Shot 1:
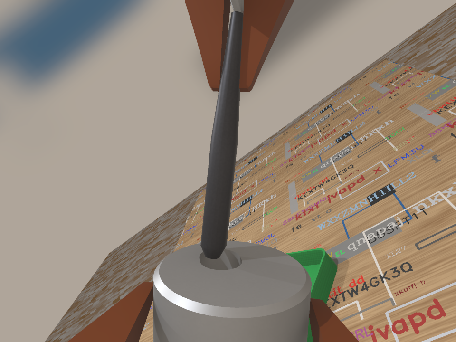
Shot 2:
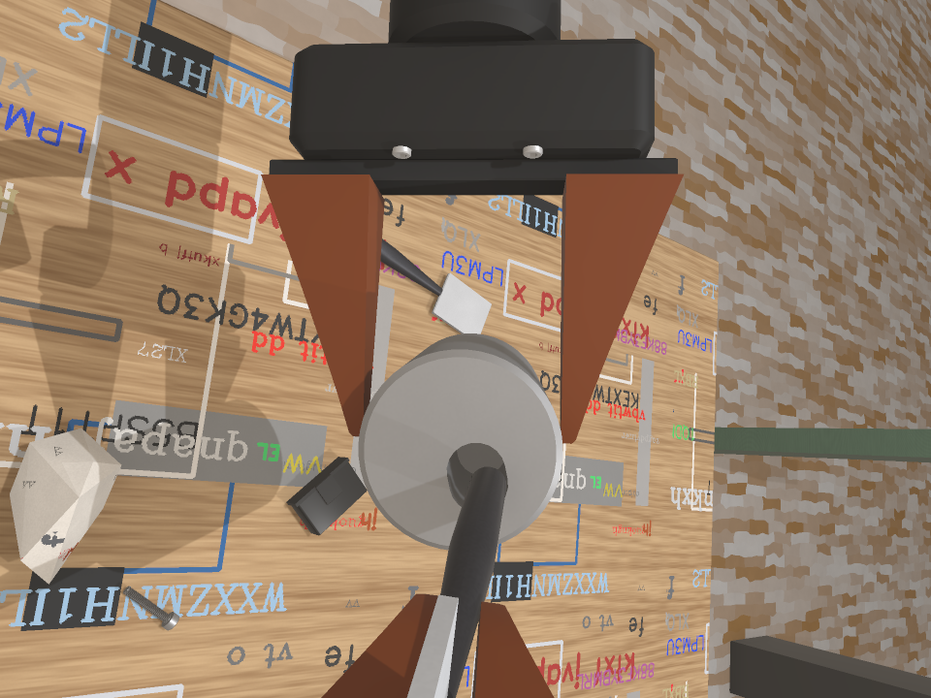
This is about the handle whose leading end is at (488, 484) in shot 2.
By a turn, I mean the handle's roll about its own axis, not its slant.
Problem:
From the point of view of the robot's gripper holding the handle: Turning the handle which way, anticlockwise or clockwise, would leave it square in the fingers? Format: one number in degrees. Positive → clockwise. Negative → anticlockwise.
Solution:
0
